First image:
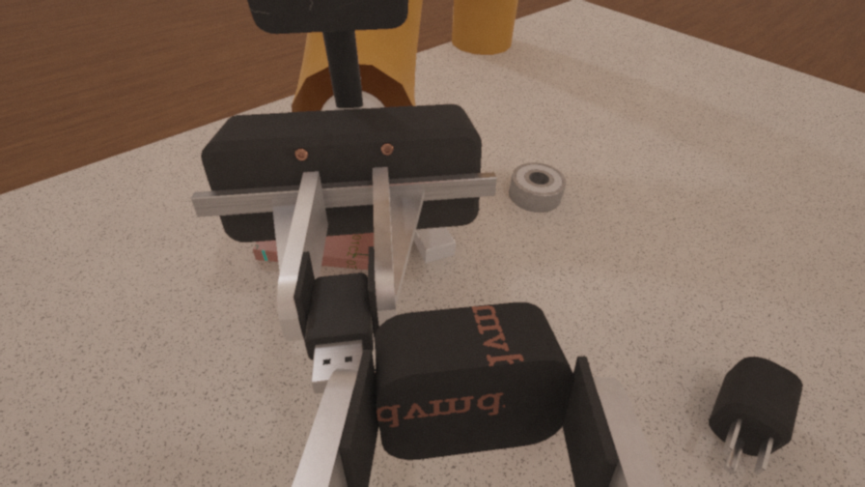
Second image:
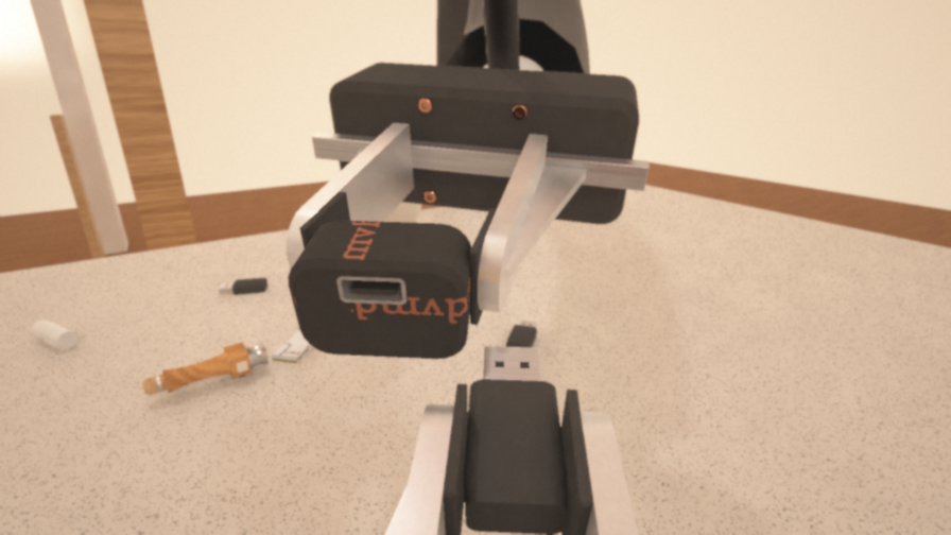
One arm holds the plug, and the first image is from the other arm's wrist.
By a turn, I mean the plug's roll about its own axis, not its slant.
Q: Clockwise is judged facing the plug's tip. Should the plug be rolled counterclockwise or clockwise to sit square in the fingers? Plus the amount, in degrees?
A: 0.0 deg
